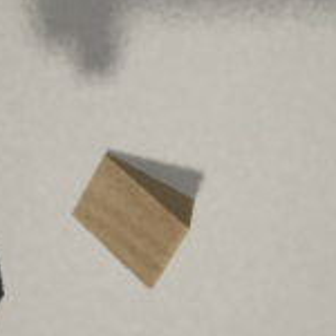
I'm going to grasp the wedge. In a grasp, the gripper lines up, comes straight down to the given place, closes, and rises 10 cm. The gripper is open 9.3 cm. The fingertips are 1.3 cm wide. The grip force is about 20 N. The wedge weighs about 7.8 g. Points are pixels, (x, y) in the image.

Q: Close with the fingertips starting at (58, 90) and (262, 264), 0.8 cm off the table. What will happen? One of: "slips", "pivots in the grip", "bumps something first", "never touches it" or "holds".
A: slips
